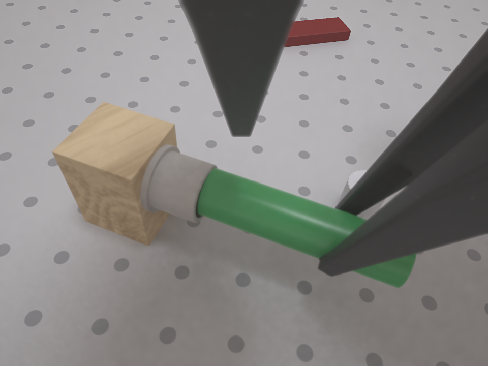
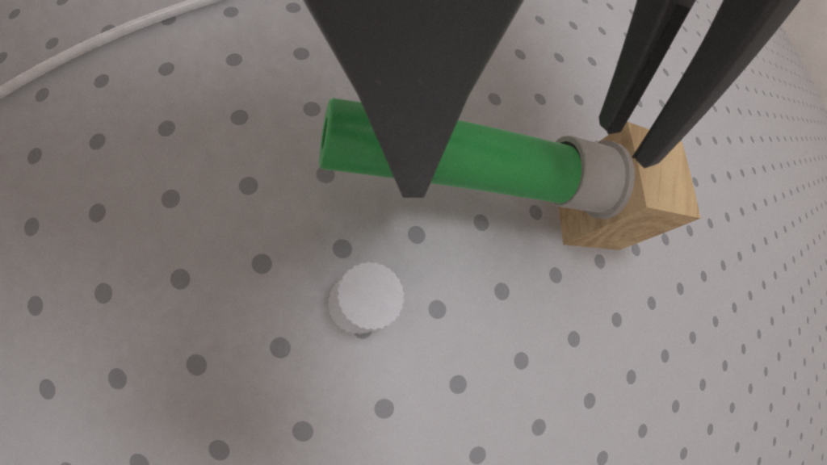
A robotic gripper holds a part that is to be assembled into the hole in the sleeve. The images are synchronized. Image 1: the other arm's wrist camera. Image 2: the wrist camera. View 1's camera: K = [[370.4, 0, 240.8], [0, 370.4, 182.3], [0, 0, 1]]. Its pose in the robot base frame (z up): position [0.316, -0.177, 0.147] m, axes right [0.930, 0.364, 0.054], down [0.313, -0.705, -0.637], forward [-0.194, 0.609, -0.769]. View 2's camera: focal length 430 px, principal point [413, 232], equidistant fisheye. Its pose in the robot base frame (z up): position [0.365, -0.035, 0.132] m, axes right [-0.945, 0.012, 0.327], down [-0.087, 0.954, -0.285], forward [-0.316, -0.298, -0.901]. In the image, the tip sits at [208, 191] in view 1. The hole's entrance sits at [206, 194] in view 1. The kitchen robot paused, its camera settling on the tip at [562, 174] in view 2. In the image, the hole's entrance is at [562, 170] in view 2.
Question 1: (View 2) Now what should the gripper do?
Shift the part 1 mm toward the top of the picture and 1 mm further from the camera. Then push it straight in.
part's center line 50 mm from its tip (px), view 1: [330, 234]
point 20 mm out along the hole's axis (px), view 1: [253, 210]
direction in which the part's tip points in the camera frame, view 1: [-0.93, -0.32, 0.20]
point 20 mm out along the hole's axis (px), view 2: [512, 160]
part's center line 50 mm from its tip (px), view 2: [422, 147]
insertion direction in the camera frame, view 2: [0.94, 0.09, 0.32]
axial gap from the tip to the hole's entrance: 0 mm
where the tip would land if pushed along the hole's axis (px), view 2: [563, 174]
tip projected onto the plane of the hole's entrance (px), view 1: [208, 191]
